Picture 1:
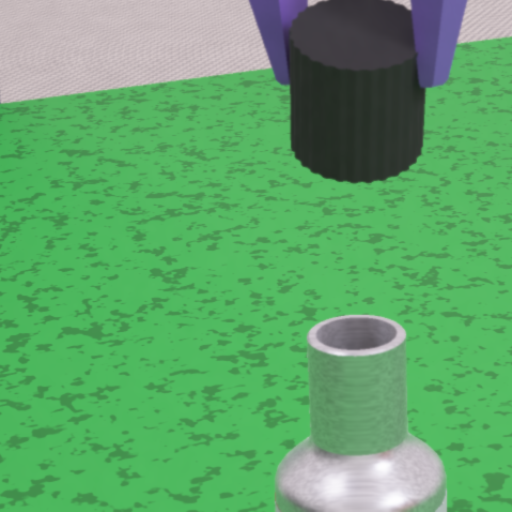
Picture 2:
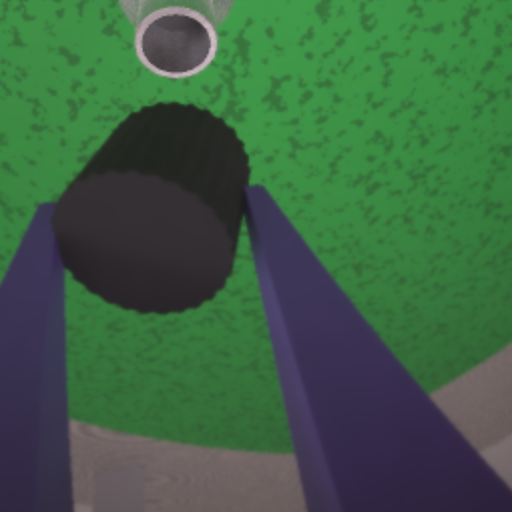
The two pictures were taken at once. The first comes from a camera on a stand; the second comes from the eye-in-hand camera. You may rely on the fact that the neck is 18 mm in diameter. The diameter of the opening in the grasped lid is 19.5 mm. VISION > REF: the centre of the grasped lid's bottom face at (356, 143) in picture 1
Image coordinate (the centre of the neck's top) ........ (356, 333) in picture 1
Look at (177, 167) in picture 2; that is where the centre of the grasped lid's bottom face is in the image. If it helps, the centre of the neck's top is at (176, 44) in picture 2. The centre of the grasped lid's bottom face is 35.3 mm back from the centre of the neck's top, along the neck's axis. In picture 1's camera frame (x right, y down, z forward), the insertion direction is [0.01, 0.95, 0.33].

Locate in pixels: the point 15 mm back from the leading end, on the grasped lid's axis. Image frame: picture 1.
(358, 71)

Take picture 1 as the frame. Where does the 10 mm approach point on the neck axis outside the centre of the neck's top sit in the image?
(355, 282)

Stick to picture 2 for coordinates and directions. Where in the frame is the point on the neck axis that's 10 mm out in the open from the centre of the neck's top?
(175, 70)

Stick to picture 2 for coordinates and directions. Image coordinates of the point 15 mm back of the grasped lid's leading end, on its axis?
(154, 216)

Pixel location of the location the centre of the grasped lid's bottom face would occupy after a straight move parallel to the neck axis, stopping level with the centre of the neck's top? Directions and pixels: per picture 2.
(177, 53)

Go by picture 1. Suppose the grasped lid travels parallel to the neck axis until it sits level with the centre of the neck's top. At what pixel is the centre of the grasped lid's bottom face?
(361, 328)

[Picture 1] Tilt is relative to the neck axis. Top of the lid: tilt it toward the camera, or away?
Away

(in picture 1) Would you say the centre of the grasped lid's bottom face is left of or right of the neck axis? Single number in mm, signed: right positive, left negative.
1.0

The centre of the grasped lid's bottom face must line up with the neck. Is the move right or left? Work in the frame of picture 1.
Left

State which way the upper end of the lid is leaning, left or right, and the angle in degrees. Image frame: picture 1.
Right, 2 degrees

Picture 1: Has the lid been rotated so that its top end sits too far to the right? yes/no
yes

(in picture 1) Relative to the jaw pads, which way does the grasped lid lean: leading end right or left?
Left

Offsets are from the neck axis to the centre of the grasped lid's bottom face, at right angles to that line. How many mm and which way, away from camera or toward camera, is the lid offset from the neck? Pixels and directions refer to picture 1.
2.2 mm away from the camera.
